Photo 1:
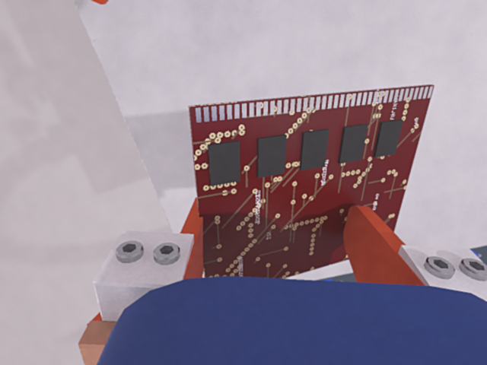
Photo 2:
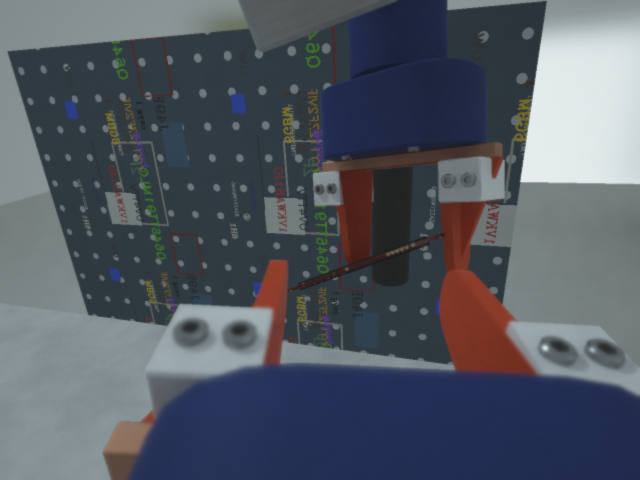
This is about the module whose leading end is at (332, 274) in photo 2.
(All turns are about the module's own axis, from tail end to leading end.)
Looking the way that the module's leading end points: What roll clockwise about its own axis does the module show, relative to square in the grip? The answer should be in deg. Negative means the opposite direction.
+21
